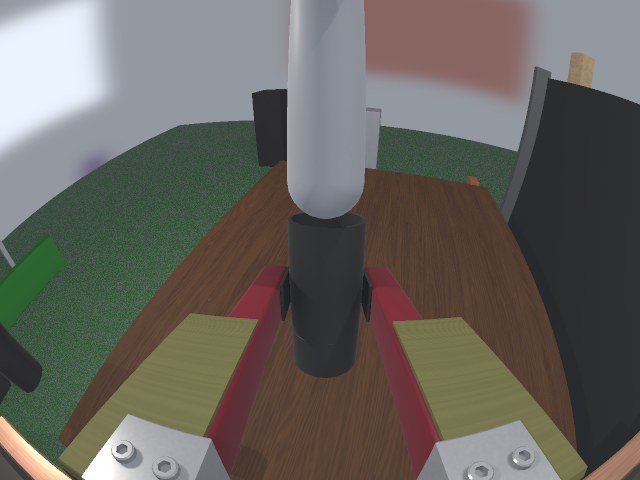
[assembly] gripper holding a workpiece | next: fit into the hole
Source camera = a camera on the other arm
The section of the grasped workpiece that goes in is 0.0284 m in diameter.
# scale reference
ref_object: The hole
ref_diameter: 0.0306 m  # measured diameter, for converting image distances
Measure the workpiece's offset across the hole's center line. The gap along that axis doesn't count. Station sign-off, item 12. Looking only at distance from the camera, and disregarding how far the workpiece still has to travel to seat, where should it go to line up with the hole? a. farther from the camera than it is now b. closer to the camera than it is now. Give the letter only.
a
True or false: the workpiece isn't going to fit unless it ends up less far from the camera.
False
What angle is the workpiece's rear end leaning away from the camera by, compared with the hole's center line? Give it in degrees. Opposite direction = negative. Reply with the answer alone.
0
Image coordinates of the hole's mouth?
(327, 218)
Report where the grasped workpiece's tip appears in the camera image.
(325, 217)
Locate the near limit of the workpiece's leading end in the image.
(325, 218)
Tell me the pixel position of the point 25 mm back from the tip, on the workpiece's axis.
(326, 150)
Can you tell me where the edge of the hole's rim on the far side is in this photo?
(327, 211)
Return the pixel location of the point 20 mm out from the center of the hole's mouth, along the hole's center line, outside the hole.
(327, 170)
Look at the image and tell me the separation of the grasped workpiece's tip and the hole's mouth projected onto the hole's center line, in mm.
2.9
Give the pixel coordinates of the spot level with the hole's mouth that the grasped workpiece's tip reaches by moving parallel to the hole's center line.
(325, 224)
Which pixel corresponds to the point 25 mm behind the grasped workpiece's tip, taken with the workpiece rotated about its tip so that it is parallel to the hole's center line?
(326, 150)
